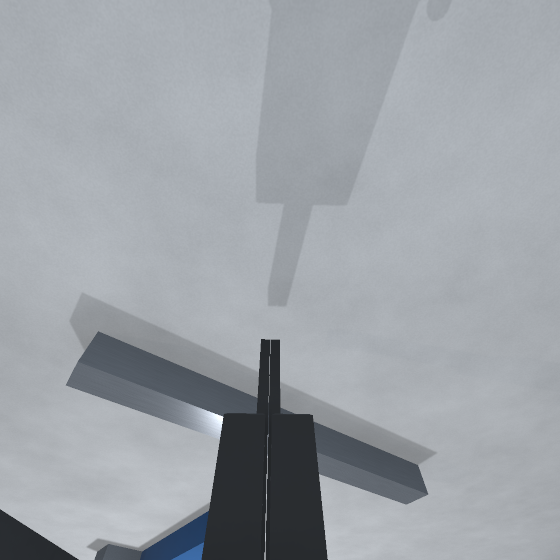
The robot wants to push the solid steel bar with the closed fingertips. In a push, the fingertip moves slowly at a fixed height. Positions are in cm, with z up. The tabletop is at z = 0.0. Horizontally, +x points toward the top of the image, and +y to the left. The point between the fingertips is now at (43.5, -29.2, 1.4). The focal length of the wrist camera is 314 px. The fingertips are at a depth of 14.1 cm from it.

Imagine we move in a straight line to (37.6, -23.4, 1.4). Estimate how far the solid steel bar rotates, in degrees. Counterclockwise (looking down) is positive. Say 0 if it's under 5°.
16
